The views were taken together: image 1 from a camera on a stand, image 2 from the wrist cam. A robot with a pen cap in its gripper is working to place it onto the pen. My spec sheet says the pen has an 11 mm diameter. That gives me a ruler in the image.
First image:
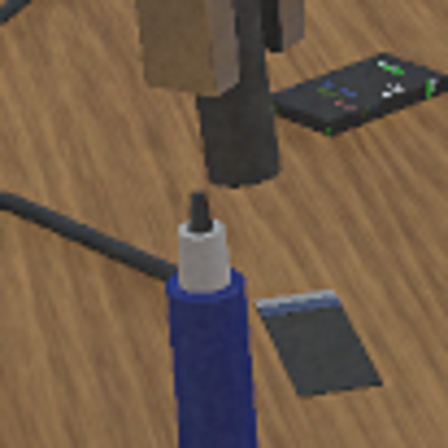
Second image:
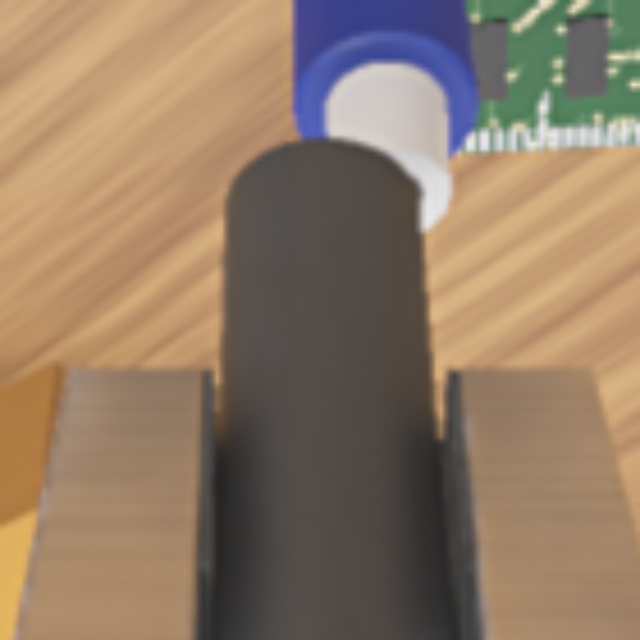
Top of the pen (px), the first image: (198, 193)
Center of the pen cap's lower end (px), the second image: (322, 207)
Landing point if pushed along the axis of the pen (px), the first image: (245, 187)
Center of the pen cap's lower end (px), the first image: (244, 173)
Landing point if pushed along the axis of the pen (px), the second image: (322, 183)
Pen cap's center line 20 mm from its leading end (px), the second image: (327, 400)
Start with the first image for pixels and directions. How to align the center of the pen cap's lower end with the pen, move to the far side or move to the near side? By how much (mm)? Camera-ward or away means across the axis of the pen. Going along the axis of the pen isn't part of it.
1.0 mm to the near side
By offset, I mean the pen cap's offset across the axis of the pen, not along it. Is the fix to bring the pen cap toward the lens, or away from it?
Toward the lens, 1.0 mm.
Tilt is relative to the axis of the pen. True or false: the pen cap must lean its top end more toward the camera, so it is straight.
True
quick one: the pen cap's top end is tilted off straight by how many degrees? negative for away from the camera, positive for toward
-3°
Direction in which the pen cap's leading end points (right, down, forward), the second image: [0.00, -0.67, 0.74]
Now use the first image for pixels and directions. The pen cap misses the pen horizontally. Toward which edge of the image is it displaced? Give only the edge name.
right
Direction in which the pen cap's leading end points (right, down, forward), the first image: [0.15, 0.96, 0.25]
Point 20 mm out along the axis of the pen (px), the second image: (410, 430)
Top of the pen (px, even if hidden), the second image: (397, 255)
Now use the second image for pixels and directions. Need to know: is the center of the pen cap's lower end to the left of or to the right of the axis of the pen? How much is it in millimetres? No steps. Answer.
5.8 mm left
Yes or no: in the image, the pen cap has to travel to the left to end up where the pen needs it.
No
